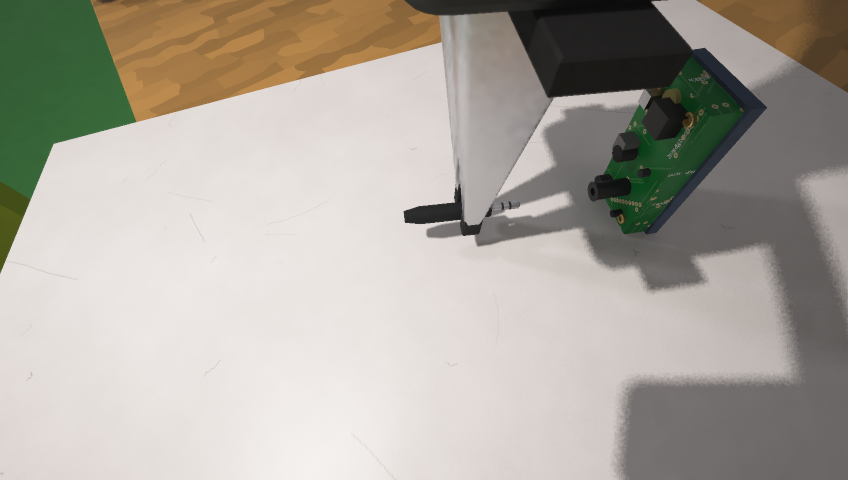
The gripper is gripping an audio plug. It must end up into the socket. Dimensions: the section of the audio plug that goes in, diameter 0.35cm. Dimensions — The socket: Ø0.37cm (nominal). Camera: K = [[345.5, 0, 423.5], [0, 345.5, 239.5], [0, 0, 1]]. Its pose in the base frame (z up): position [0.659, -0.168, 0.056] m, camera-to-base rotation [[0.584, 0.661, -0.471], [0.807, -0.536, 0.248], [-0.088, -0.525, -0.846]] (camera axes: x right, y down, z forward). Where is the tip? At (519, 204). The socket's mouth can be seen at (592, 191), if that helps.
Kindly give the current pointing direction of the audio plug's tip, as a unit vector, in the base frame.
[0.48, 0.88, -0.08]
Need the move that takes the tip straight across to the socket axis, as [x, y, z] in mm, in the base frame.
[1.1, -0.6, 2.7]
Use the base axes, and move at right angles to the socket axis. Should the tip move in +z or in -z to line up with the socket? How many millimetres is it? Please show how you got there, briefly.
Move down in the image ≈ -0.5 mm, along [0.71, -0.39, -0.58]
Move away from the camera ≈ -2.9 mm, along [-0.51, 0.28, -0.81]
z: -0.5 × -0.58 + -2.9 × -0.81 = 2.6 mm
So: 2.6 mm +z
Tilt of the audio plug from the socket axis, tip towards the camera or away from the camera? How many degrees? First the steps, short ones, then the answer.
If it were straight, the audio plug would be seen about 74° from end-on
It's seen about 70° from end-on
Its tail end leans 74 - 70 = 4° towards the camera, so its tip points away from the camera
So: 4 degrees away
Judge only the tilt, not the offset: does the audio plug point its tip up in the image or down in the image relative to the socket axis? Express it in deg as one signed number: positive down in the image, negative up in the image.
3
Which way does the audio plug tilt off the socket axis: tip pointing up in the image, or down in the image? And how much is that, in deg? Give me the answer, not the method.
3 degrees down
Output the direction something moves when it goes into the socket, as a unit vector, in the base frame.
[0.48, 0.88, 0.00]
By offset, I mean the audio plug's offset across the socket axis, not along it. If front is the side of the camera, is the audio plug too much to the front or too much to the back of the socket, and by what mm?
Too much to the back, 2.9 mm.
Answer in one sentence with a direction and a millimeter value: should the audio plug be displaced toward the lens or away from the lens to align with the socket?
It should be displaced 2.9 mm toward the lens.
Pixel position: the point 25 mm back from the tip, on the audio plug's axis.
(465, 210)
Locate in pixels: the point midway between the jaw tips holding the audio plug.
(466, 215)
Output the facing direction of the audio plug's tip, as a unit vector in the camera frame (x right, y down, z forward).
[0.99, -0.11, 0.06]
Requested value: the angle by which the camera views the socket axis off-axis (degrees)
64
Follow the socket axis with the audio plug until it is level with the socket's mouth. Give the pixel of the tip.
(589, 193)
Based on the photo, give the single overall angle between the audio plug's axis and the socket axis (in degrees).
5
